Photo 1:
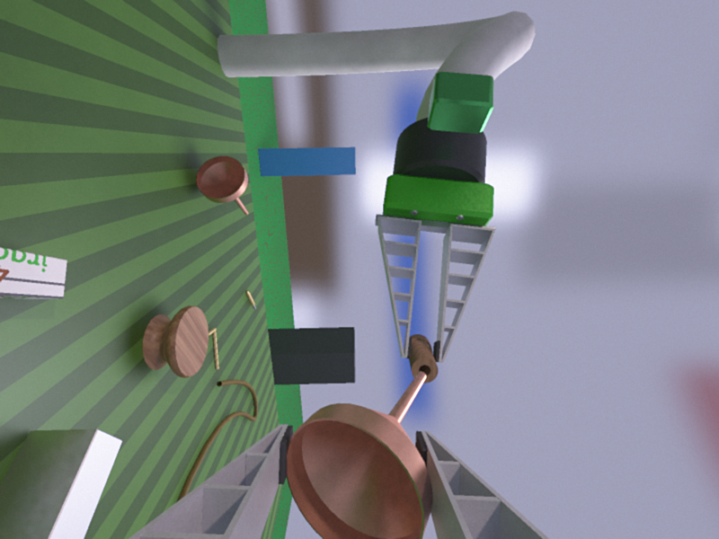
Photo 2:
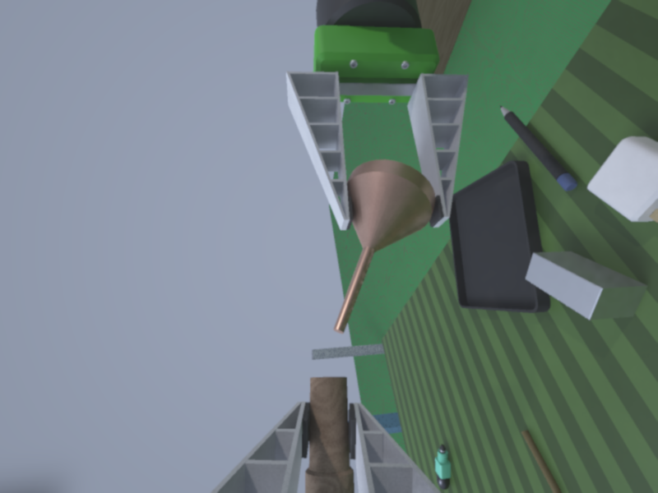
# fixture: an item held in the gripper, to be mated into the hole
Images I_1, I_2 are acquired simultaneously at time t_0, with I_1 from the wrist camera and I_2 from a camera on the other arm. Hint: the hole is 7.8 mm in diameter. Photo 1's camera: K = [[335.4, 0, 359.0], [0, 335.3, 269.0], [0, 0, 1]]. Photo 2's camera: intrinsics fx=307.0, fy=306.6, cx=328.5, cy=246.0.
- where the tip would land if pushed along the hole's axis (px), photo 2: (339, 376)
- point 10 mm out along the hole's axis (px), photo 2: (328, 354)

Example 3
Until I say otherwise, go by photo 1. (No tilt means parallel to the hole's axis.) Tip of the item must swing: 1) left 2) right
1

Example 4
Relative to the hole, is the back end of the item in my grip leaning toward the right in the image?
No
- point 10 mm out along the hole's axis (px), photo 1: (426, 377)
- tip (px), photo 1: (421, 375)
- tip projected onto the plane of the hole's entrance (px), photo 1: (418, 362)
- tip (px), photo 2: (338, 331)
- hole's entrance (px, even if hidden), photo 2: (328, 377)

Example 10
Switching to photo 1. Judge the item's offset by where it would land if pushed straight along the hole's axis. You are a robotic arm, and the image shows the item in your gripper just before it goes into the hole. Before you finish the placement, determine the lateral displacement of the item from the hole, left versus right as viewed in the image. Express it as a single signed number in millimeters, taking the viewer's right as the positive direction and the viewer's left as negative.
-2.7 mm

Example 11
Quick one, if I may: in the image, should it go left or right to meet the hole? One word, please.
right
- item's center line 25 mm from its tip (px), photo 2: (355, 286)
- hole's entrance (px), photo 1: (424, 370)

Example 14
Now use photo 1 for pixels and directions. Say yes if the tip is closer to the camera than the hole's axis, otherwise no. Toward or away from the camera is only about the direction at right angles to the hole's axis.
yes

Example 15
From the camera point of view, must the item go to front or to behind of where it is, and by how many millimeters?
To behind, 6.4 mm
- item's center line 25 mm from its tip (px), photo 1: (408, 397)

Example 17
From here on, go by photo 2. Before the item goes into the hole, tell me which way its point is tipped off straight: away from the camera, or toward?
Toward

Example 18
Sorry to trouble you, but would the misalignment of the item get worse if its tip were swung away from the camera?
No
